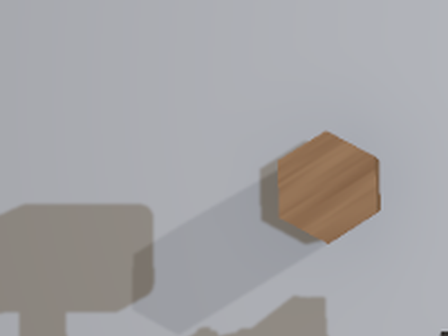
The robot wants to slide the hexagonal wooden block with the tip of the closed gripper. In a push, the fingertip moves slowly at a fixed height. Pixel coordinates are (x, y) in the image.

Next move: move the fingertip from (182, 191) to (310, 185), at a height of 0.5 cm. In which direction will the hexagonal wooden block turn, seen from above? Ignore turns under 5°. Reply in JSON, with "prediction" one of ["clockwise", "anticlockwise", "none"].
{"prediction": "none"}
